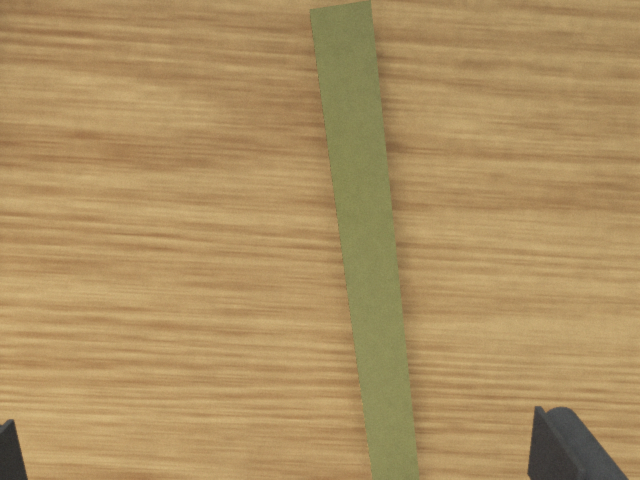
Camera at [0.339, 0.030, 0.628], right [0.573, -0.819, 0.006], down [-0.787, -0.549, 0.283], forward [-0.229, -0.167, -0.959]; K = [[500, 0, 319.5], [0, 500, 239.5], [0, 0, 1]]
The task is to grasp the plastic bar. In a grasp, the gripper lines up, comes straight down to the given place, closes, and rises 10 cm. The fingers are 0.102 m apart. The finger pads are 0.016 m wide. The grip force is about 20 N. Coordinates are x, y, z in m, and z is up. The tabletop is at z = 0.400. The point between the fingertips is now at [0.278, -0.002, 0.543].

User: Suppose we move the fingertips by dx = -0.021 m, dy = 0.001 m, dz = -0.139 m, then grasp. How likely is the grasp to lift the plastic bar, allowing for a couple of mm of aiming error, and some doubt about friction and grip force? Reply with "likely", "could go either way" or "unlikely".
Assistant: unlikely
